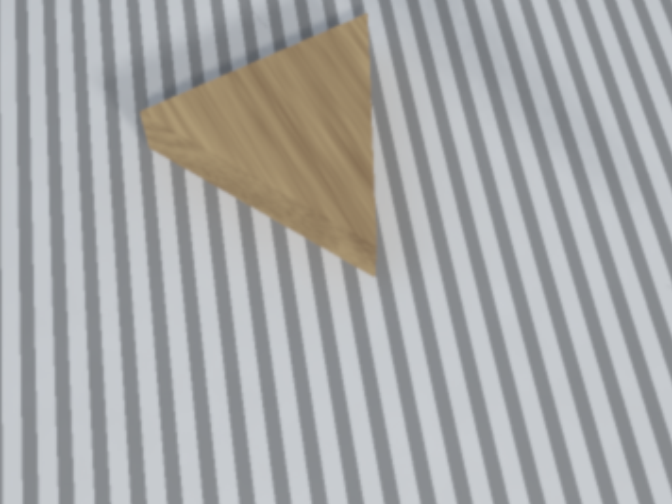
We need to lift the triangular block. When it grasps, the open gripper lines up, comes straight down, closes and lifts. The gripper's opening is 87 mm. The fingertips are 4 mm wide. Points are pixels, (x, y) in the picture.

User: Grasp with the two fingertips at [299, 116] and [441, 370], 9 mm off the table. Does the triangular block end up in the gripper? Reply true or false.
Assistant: false
